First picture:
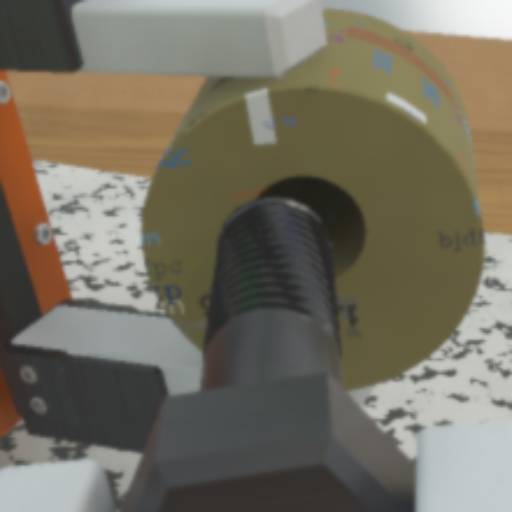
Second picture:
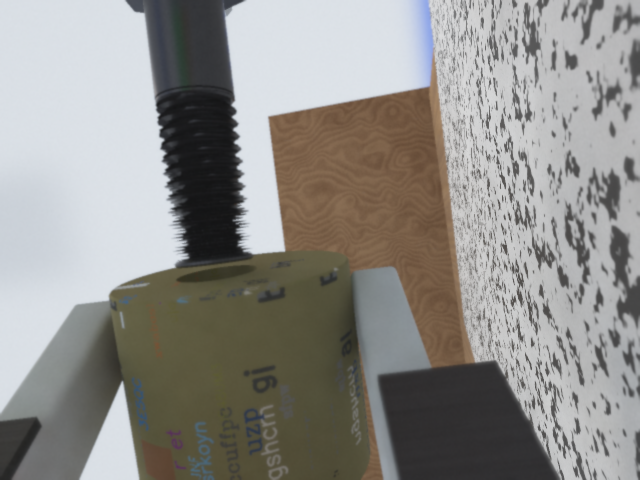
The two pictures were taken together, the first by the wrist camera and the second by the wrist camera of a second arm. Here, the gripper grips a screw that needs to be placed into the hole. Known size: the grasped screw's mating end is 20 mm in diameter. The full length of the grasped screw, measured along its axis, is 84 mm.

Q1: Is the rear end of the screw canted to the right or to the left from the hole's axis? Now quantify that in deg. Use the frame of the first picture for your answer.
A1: right, 5 deg

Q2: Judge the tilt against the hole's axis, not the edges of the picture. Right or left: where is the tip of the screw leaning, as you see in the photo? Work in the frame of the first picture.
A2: left

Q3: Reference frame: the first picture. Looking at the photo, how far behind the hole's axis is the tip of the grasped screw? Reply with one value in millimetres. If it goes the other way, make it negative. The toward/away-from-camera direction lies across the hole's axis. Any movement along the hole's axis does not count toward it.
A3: +2.9

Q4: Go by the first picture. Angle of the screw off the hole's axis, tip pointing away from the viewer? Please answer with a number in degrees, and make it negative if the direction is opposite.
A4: +2
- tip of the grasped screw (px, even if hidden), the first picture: [275, 247]
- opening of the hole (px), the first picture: [306, 230]
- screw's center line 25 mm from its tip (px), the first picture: [274, 315]
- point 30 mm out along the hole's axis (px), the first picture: [290, 313]
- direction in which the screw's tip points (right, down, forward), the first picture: [-0.16, -0.47, 0.87]
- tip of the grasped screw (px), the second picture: [215, 263]
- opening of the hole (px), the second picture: [217, 273]
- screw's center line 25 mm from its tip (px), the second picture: [203, 163]
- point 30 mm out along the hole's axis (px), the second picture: [201, 158]
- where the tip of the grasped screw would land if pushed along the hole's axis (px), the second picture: [217, 276]
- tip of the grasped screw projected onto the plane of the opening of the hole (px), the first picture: [277, 239]

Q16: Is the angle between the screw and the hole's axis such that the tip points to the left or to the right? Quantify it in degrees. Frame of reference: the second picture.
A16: left, 1 deg
